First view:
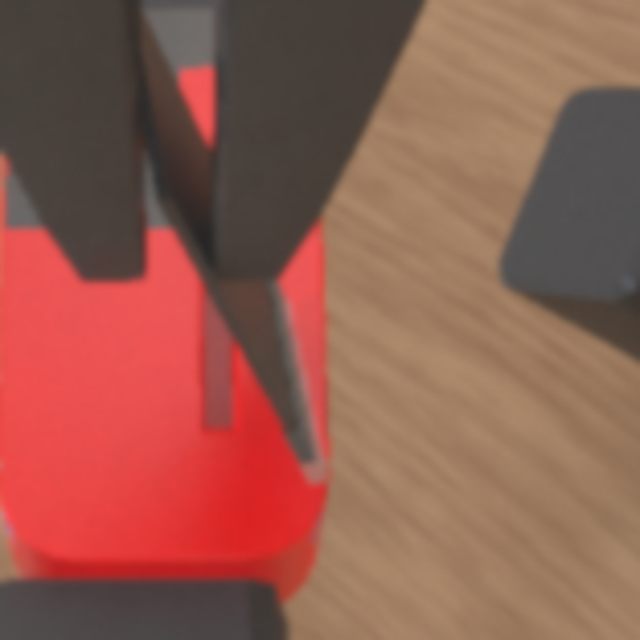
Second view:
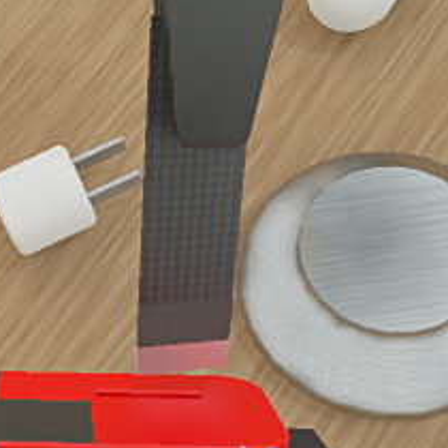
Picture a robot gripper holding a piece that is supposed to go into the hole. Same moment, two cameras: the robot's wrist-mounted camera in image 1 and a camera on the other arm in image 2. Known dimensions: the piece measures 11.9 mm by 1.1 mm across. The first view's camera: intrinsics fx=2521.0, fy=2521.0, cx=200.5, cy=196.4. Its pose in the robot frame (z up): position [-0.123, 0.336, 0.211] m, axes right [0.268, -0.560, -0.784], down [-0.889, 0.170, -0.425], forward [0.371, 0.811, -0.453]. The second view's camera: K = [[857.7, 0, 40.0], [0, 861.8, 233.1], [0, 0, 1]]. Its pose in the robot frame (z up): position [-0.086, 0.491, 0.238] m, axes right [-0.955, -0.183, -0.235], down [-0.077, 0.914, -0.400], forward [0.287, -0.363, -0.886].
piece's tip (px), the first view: (300, 393)
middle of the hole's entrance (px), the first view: (218, 332)
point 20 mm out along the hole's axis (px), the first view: (222, 215)
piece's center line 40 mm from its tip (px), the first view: (163, 130)
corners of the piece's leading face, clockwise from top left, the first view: (274, 310), (291, 305), (328, 480), (310, 484)
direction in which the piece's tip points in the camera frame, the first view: [0.20, 0.39, 0.90]
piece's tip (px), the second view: (180, 368)
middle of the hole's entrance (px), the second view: (148, 393)
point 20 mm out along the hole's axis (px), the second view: (155, 235)
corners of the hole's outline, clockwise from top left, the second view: (96, 389), (198, 391), (201, 398), (97, 395)
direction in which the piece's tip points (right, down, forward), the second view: [0.01, 0.91, 0.41]
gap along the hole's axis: 1.4 mm
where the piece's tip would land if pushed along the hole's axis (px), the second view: (180, 378)
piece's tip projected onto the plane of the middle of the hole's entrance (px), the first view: (299, 400)
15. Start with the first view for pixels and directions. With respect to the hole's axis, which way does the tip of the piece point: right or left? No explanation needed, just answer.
right
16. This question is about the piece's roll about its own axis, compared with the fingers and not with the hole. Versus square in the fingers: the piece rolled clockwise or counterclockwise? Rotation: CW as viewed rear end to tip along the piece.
counterclockwise
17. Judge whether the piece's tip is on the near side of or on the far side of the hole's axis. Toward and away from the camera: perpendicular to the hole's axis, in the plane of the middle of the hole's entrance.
near side
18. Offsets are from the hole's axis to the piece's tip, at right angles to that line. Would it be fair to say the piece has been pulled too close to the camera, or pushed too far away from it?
pulled
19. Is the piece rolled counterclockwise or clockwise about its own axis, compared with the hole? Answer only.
counterclockwise
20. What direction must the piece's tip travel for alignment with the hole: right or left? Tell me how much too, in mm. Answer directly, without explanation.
left, 5.5 mm
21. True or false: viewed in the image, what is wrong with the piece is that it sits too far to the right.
True
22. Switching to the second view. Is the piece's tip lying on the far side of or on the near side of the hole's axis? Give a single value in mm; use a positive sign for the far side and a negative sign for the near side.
5.7
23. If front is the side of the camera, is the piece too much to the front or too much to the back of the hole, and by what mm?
Too much to the back, 5.7 mm.
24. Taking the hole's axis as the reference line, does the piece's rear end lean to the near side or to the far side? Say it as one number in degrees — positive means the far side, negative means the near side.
-12
